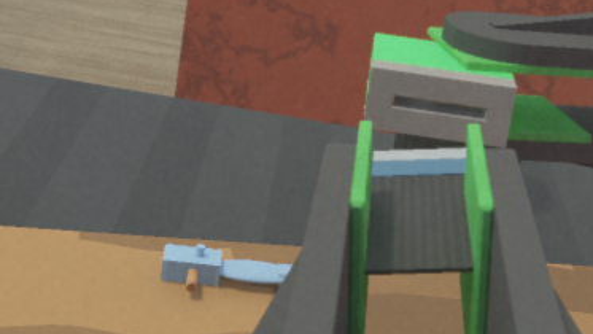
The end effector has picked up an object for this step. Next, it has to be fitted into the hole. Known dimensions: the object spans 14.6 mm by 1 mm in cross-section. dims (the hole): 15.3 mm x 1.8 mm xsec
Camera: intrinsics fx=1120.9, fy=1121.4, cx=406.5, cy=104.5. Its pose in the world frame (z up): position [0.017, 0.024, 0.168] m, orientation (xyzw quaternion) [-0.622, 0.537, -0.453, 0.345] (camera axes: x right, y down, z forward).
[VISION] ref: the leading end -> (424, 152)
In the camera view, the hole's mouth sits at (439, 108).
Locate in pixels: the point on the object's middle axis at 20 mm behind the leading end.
(426, 205)
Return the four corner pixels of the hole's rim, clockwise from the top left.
(394, 96), (485, 109), (484, 119), (392, 106)
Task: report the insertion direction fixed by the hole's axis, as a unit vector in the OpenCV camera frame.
[0.00, -0.30, 0.96]
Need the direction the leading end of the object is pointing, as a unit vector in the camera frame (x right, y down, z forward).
[0.00, -0.30, 0.96]
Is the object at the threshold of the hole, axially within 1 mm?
No
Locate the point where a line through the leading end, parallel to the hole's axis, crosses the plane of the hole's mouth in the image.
(421, 101)
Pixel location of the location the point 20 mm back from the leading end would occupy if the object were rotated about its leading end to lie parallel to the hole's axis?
(426, 205)
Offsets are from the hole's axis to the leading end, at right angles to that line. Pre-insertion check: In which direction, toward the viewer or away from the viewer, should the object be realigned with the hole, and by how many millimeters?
Away from the viewer, 1 mm
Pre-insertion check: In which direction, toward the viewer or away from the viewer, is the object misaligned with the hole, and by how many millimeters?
Toward the viewer, 1 mm
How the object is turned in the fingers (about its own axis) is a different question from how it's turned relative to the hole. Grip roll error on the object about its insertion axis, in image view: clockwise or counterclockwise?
counterclockwise
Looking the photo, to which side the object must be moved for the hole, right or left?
Right
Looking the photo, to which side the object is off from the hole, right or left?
Left
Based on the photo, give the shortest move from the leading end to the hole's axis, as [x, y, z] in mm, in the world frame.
[0.0, -3.1, -0.6]
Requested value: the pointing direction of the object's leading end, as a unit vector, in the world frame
[1.00, 0.00, -0.06]
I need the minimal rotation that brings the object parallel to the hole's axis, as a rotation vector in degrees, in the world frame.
[0, 0, 0]
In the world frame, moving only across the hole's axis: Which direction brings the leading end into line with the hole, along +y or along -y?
-y
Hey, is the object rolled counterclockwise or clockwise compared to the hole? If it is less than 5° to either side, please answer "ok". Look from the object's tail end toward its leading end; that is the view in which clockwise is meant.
Counterclockwise
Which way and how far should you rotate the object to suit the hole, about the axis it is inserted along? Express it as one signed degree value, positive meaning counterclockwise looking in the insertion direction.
-11°
